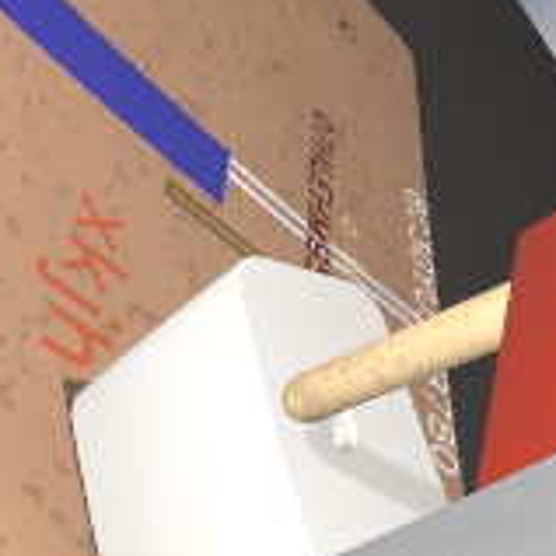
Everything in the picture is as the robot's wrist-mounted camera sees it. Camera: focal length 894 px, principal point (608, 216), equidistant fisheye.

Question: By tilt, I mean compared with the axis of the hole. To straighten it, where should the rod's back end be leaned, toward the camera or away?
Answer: It should be leaned away from the camera.
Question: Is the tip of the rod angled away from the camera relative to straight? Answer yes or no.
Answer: yes
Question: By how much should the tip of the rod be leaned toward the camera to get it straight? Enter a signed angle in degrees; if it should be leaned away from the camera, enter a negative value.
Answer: 3°
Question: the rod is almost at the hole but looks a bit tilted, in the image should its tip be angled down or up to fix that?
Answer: its tip should be angled down.
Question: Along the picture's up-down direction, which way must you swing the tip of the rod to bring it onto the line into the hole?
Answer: Downward
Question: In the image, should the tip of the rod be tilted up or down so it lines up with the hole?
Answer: down
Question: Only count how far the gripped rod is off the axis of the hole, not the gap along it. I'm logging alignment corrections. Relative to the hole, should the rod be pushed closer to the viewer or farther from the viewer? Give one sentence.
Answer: It should be pushed farther from the viewer.
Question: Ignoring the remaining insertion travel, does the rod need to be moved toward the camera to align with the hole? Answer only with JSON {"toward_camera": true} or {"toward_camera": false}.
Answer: {"toward_camera": false}
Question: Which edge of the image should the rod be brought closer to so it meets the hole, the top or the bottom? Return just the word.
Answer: bottom
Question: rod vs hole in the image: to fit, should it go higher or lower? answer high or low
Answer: low
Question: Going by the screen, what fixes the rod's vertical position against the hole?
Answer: Bring it lower
